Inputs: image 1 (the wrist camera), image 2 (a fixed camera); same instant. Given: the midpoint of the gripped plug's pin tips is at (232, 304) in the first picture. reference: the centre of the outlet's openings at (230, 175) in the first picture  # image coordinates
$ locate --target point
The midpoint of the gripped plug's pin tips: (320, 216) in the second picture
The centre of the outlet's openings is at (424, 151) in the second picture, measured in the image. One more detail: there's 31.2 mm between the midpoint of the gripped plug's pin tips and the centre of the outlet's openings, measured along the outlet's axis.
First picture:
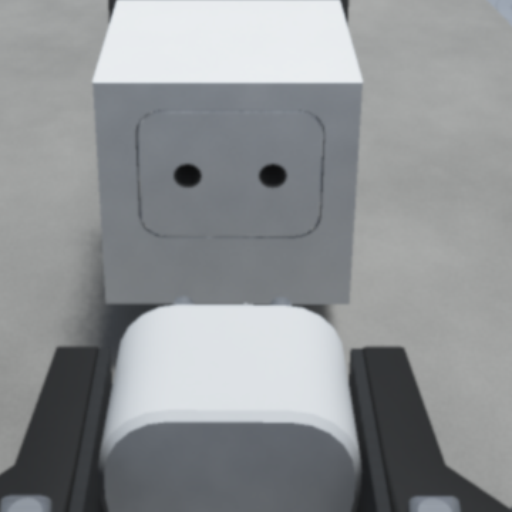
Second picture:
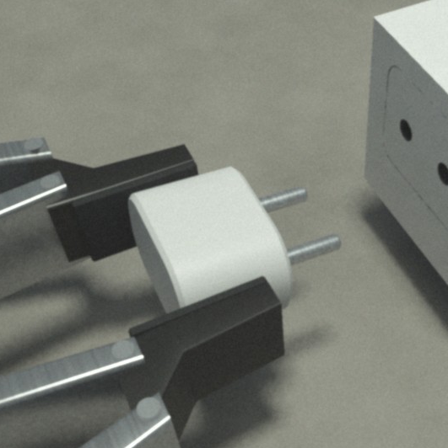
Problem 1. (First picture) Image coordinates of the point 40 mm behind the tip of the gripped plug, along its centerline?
(229, 462)
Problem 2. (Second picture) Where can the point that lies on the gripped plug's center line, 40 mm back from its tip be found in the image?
(174, 263)
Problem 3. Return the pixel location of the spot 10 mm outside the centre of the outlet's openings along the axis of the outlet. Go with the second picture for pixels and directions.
(392, 163)
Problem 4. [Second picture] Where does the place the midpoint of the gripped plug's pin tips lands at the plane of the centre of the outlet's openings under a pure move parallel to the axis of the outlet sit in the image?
(421, 178)
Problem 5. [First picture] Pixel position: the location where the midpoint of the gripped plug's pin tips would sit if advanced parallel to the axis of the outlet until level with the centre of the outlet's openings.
(232, 211)
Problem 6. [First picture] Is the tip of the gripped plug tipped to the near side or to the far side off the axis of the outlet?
far side
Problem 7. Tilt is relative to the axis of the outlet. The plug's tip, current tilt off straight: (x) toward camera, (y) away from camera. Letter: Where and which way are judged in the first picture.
y
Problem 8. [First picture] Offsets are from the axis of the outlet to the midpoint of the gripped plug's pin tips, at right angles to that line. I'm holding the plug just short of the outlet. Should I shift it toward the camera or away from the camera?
I should shift it toward the camera.
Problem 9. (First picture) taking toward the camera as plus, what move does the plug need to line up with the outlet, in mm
+9.4 mm
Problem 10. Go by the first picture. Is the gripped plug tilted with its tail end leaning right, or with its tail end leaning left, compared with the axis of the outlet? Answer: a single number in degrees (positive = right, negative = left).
-0.5
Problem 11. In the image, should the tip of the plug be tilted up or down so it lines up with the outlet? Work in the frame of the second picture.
up
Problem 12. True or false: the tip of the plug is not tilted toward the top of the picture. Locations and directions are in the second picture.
True
